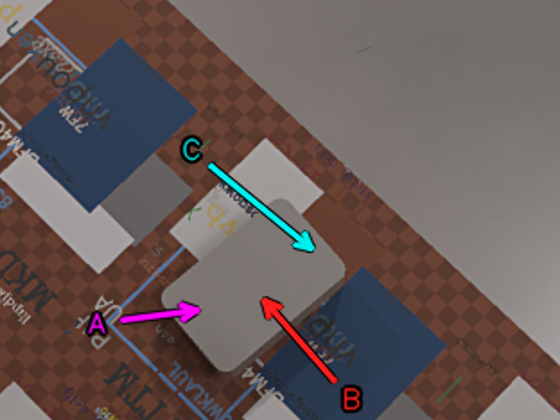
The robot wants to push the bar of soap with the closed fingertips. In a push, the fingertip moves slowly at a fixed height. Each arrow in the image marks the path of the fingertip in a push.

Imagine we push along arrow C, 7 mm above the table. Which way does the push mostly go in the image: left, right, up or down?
right

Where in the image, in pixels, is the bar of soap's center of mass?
(254, 288)

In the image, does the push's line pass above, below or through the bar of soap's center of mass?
Above it

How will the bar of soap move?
It slides, and turns clockwise by about 35° (seen from above).
